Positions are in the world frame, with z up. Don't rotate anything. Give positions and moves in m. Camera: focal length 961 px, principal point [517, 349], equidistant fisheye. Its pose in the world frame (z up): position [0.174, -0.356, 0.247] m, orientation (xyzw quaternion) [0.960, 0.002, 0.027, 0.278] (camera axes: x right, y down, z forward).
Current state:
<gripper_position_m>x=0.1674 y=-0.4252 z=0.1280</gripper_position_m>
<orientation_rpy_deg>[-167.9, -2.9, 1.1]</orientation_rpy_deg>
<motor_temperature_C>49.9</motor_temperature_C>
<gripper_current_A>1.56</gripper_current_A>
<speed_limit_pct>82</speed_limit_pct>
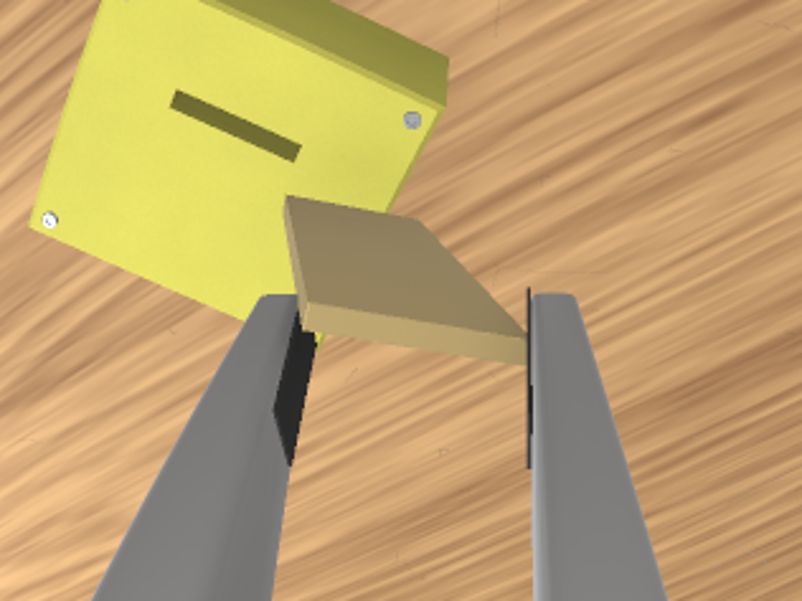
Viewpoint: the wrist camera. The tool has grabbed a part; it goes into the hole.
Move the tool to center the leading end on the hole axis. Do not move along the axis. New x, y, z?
x=0.1413 y=-0.4061 z=0.1280
